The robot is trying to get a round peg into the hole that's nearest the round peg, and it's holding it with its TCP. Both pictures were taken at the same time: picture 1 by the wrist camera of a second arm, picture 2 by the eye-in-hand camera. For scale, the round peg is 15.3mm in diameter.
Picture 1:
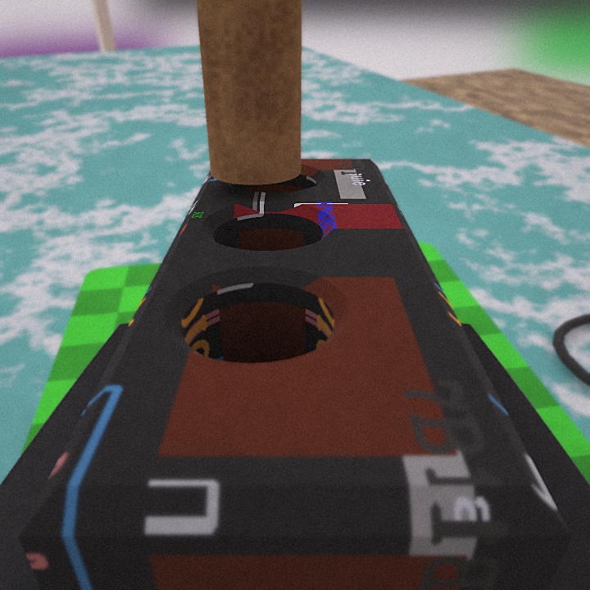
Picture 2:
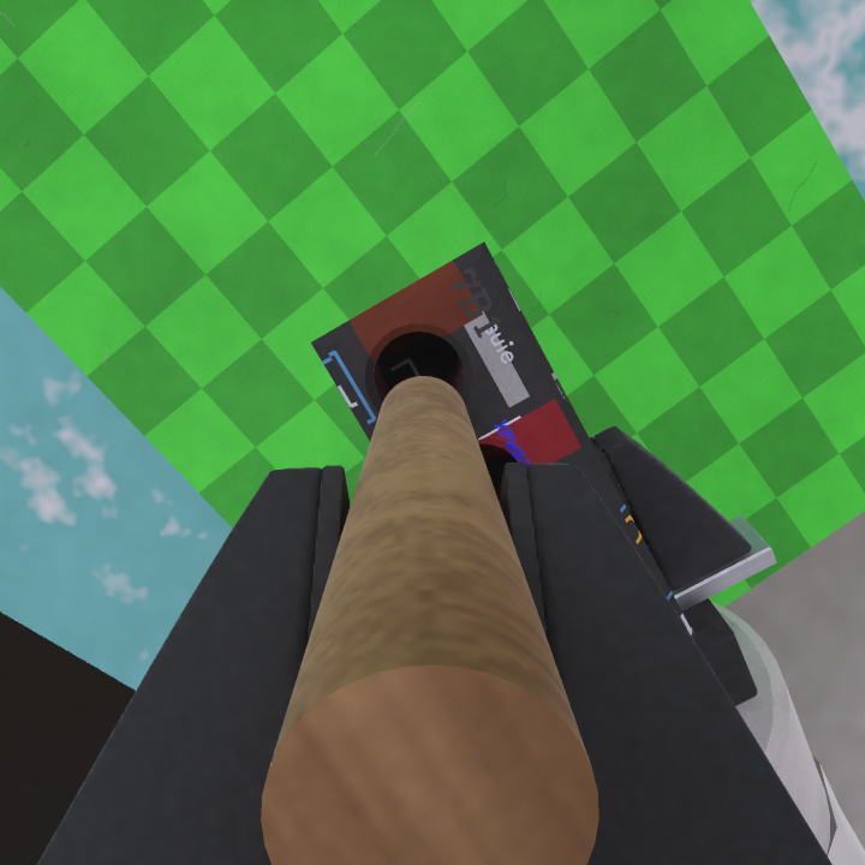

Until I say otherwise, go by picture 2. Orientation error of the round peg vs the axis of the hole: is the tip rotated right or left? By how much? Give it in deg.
0 degrees
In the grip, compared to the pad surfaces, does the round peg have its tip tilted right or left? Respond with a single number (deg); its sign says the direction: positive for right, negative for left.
0
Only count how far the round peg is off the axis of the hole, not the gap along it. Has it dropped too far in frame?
Yes
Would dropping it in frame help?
No
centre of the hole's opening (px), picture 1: (274, 176)
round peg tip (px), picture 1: (256, 171)
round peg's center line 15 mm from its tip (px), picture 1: (252, 75)
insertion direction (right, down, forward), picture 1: [0.00, 0.87, 0.50]
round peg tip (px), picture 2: (423, 419)
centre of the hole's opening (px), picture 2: (418, 377)
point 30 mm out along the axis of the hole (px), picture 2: (418, 407)
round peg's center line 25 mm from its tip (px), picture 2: (424, 453)
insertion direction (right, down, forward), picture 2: [-0.02, -0.21, 0.98]
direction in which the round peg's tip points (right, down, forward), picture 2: [-0.02, -0.21, 0.98]
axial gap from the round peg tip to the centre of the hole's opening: 2.8 mm
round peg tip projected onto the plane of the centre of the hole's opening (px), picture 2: (423, 416)
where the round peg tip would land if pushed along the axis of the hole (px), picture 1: (256, 186)
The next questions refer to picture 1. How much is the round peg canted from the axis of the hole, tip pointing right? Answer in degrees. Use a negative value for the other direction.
0
